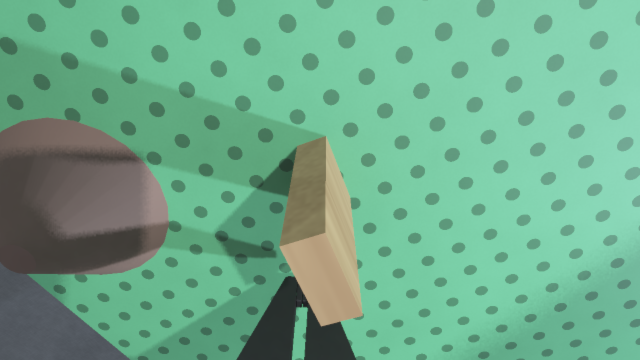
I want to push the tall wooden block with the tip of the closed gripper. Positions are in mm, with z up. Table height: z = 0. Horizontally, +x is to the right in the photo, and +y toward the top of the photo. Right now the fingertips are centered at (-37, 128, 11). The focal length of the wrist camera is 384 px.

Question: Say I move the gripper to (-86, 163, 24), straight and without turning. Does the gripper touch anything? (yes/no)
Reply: no
